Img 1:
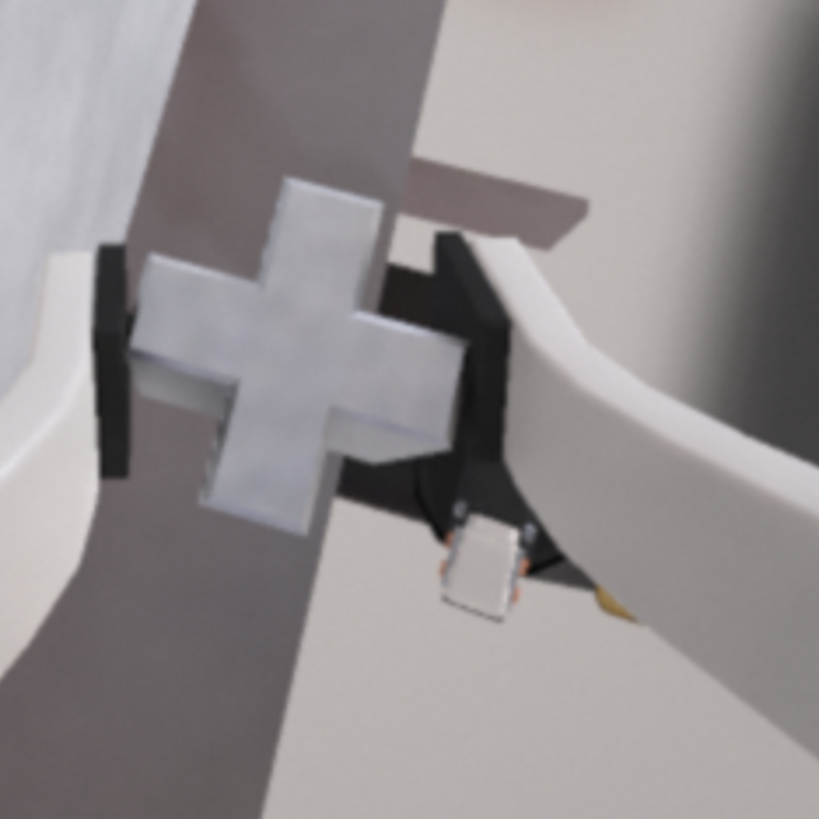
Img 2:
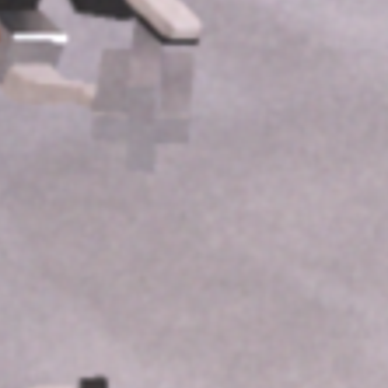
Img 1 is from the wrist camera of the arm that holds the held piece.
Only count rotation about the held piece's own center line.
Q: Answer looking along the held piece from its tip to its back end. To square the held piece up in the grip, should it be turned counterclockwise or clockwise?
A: clockwise
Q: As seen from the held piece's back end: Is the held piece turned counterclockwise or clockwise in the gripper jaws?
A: clockwise
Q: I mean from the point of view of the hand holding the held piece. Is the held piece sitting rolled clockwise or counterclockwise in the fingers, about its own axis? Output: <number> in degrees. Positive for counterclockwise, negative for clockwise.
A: -17.9
